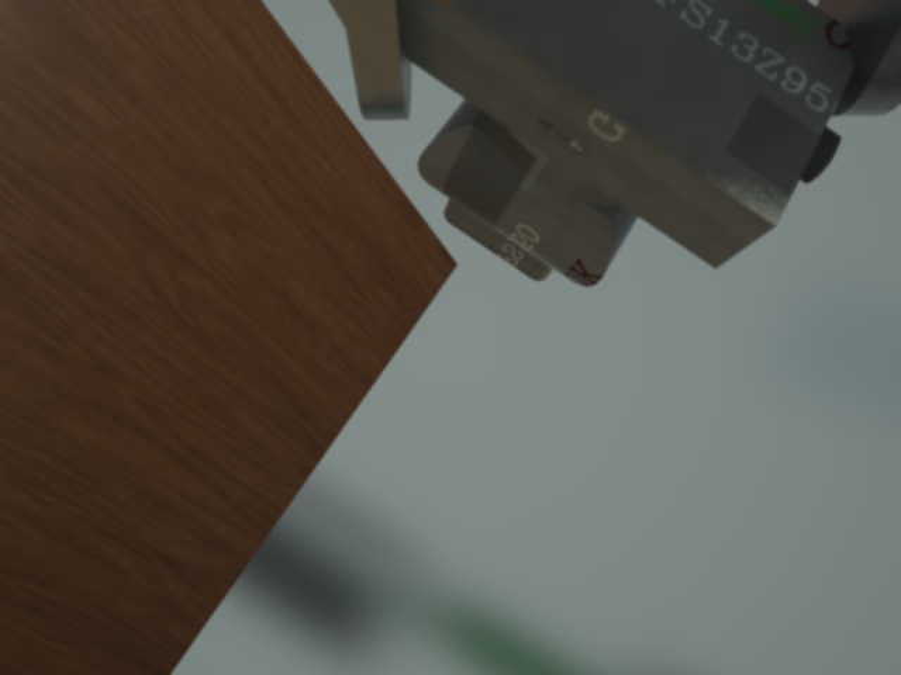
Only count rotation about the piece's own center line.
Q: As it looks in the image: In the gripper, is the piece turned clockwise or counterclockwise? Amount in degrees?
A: 32° clockwise

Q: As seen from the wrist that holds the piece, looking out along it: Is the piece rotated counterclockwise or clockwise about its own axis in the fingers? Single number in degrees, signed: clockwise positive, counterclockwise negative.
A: +32
